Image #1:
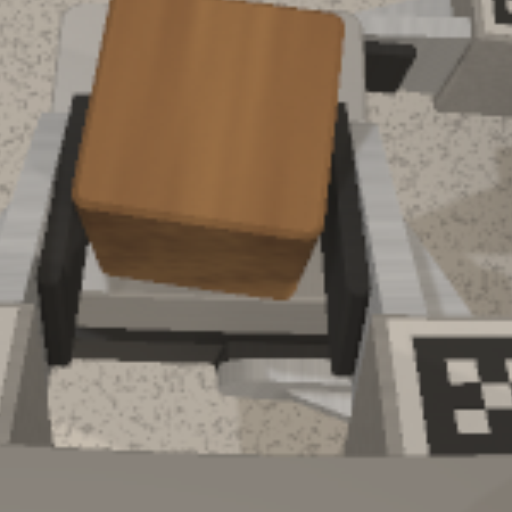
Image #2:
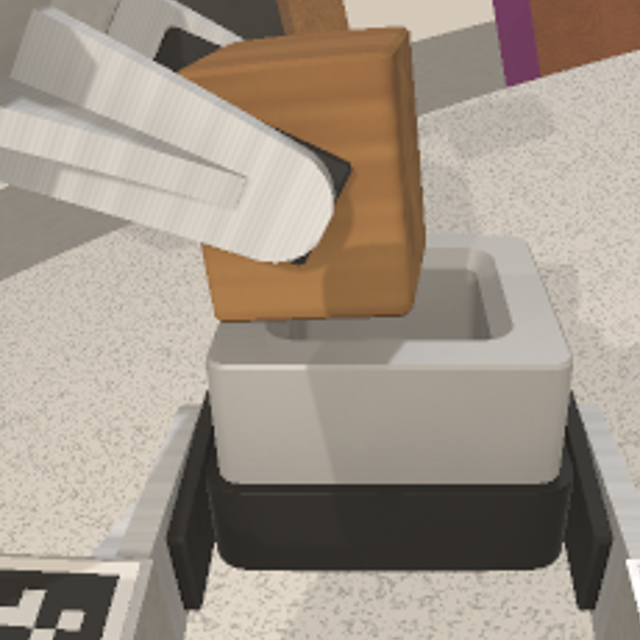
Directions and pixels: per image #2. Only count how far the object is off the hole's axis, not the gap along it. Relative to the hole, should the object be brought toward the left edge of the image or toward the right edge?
It should be brought toward the right edge.
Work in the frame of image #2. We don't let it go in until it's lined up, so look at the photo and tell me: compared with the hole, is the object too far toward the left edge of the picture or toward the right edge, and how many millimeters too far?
Toward the left edge, 6.7 mm
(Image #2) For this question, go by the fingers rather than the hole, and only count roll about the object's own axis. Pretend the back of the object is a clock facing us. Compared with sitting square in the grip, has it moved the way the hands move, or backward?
It has moved the way the hands move, 7°.
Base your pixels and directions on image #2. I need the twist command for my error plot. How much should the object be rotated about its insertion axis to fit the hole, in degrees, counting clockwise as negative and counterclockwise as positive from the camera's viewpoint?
7°
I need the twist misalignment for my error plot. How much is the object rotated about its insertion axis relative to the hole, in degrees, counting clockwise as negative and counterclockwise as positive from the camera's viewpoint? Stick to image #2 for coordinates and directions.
-7°
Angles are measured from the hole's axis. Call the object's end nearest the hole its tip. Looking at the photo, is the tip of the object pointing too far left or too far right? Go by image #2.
It's pointing too far right.
